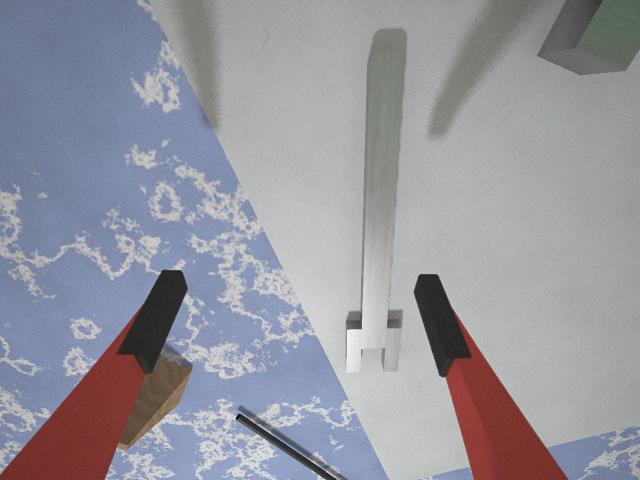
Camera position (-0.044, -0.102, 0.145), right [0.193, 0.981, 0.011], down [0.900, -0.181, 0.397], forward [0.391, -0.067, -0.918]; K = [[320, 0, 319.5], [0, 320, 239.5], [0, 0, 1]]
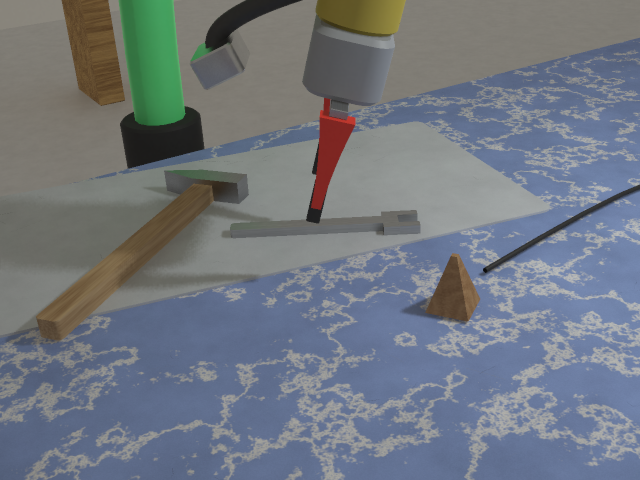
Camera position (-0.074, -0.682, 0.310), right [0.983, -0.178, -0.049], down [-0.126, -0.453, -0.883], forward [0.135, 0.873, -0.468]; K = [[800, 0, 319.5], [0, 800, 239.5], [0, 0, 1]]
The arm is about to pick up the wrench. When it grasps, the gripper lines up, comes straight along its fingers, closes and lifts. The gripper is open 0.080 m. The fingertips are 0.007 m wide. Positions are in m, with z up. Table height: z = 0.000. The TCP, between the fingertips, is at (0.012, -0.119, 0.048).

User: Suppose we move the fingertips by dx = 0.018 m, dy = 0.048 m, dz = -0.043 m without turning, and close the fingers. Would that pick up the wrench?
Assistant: Yes

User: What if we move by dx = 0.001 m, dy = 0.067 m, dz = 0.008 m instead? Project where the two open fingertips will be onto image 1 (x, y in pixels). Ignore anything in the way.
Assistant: (381, 257) and (633, 262)

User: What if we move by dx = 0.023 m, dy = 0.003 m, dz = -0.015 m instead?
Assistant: (225, 307) and (416, 309)
